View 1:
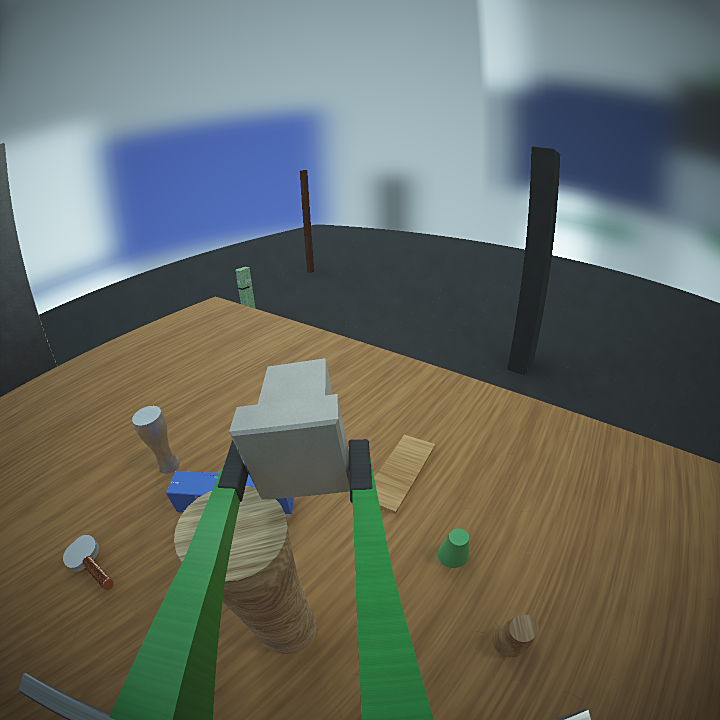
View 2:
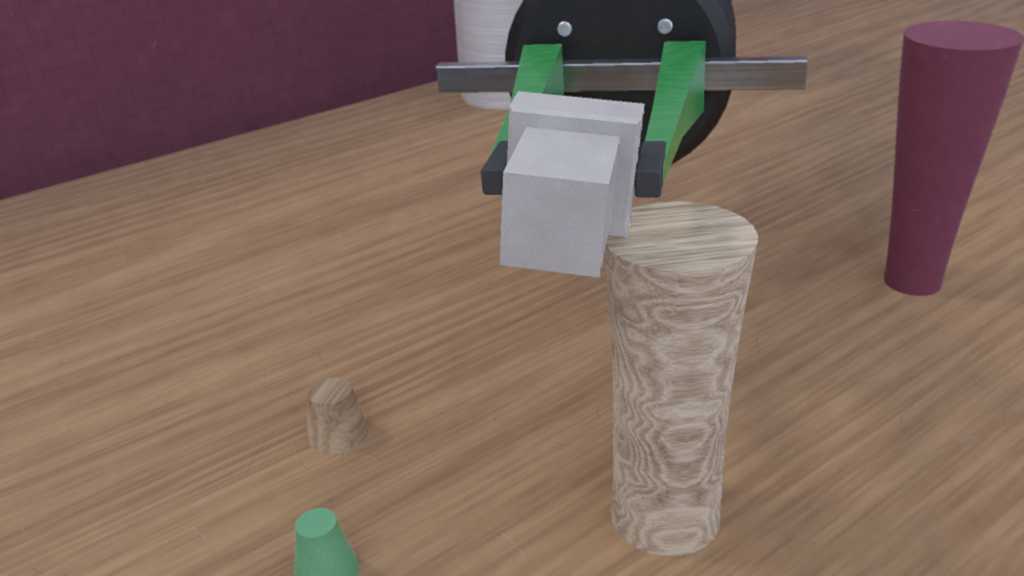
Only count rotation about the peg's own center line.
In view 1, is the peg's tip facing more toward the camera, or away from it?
Away
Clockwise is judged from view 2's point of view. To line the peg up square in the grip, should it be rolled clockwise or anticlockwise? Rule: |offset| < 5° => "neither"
Anticlockwise
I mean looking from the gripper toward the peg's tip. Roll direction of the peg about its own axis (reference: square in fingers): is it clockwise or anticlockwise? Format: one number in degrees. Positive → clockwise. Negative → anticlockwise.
-7
